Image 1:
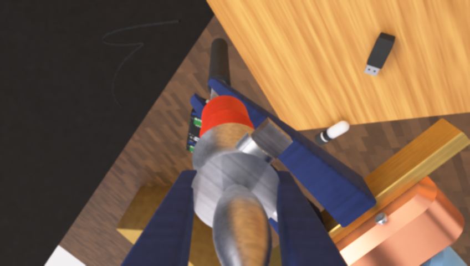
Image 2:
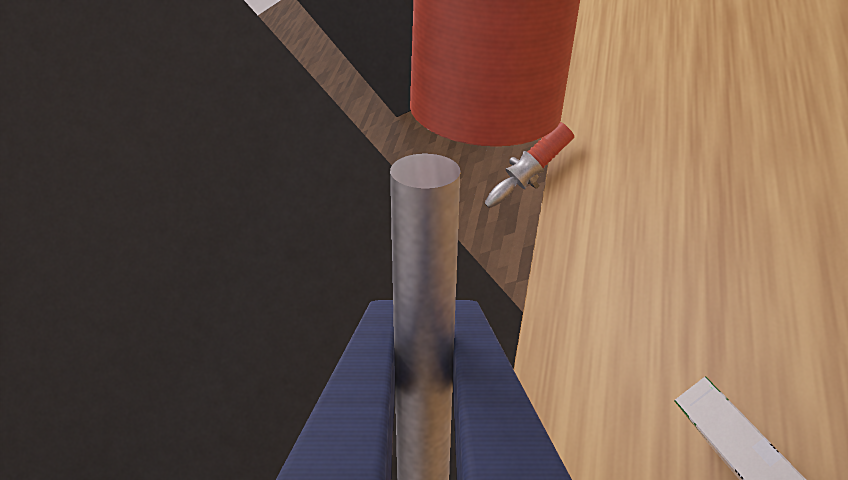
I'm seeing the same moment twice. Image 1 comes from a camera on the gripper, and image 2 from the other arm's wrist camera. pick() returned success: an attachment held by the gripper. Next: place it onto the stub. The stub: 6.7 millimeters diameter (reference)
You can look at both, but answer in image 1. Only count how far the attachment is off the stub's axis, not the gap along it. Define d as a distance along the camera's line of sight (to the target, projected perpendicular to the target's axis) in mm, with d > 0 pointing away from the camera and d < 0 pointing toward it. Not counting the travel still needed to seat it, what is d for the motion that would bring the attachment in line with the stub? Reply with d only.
6.2

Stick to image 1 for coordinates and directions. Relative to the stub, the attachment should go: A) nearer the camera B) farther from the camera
B

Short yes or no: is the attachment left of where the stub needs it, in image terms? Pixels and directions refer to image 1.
No

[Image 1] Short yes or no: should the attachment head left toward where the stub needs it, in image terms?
Yes

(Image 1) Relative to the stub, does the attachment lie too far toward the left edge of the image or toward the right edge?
It lies too far toward the right edge.

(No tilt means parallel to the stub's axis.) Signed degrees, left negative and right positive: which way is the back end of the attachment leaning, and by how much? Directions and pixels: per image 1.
+2°

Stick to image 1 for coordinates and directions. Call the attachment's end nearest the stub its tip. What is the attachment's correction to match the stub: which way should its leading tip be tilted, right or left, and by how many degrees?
Right, 2 degrees
